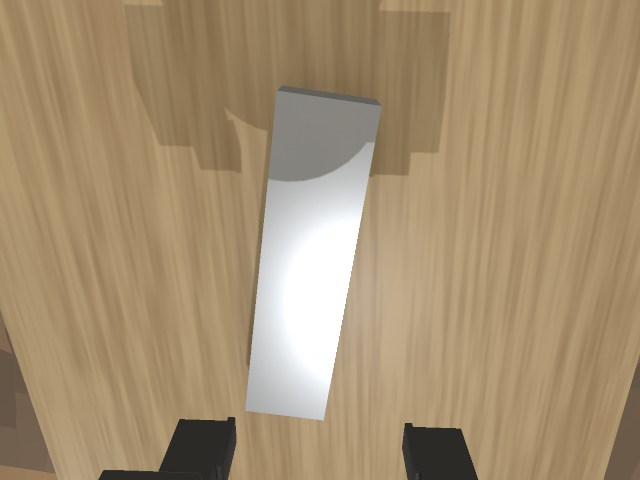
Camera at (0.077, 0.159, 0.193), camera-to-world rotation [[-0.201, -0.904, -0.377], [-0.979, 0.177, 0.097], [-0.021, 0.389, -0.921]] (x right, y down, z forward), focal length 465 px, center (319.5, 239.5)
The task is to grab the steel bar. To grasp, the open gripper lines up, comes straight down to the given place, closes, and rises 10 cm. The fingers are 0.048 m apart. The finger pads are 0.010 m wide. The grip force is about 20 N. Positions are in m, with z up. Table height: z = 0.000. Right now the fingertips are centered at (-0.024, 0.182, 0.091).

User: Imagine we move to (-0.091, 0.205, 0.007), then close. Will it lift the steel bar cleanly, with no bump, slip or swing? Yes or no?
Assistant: No

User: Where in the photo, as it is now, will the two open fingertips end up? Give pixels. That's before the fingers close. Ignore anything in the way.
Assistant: (260, 409) and (354, 412)

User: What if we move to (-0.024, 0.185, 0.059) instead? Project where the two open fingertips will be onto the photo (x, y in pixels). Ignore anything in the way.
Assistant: (246, 361) and (382, 365)

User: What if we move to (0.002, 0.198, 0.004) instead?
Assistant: (223, 241) and (331, 244)
